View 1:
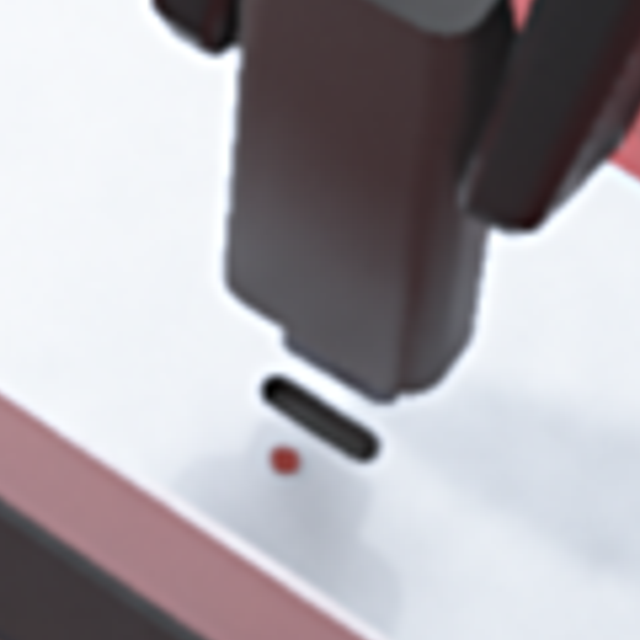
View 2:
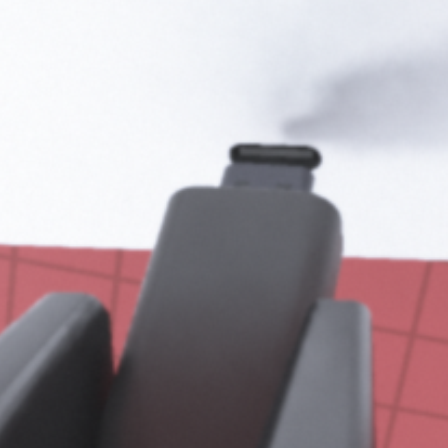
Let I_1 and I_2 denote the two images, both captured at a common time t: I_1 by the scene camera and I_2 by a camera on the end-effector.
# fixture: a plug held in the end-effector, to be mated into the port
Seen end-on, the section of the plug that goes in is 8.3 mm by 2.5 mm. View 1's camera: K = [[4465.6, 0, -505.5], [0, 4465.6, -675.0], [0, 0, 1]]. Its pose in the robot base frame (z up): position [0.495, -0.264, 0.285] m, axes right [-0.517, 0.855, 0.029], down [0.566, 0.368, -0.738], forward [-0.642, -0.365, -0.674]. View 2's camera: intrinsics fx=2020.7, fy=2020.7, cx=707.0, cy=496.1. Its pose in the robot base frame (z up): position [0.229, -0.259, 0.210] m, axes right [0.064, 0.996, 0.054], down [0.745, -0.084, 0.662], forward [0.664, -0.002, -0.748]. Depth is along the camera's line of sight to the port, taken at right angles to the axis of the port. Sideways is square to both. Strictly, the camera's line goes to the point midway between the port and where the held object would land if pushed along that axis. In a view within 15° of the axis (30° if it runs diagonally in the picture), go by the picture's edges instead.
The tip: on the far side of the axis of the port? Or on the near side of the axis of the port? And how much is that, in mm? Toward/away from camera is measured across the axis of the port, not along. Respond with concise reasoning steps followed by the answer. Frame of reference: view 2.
View 2: tip at (269, 174), port at (275, 157)
View 1: tip at (340, 366), port at (320, 418)
Let g be the gap along the axis, d the offset away from view 2's camera, and s the offset to the right in view 2
s ≈ -0.2 mm
In view 2 it looks 1.6 mm out along the axis: 0.54 g + 0.84 d = 1.6
In view 1 it looks 3.4 mm out along the axis: 0.58 g - 0.69 d - 0.43 s = 3.4
Solving: g = 4.5 mm, d = -1.0 mm
Answer: Near side, 1.0 mm

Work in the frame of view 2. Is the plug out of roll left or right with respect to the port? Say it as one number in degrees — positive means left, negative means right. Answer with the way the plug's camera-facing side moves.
1

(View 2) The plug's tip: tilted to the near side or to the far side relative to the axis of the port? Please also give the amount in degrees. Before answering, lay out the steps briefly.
Tip at (269, 174)
30 mm back along its center line: (211, 405)
If it were straight, that would be at (229, 379)
The difference has a component of 30.3 px to the far side
At about 9.68 px/mm, that's 30.3 / 9.68 = 3.1 mm
Its tail end leans asin(3.1 / 30) = 6° that way, so its tip points to the near side
Answer: Near side, 6°

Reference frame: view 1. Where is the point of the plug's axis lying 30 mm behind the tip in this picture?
(371, 81)

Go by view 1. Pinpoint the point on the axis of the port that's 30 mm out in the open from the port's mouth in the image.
(399, 122)

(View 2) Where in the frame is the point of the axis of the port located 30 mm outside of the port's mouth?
(236, 355)

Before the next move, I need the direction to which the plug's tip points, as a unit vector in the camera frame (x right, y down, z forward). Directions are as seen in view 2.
[0.01, -0.73, 0.69]

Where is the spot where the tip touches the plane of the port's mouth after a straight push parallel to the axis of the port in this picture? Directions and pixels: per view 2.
(275, 147)

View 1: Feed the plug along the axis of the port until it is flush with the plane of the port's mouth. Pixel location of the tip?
(329, 408)

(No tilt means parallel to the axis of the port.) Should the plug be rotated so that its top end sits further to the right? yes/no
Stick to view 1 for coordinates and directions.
yes

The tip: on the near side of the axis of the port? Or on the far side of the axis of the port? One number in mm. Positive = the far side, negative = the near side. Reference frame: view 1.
0.9
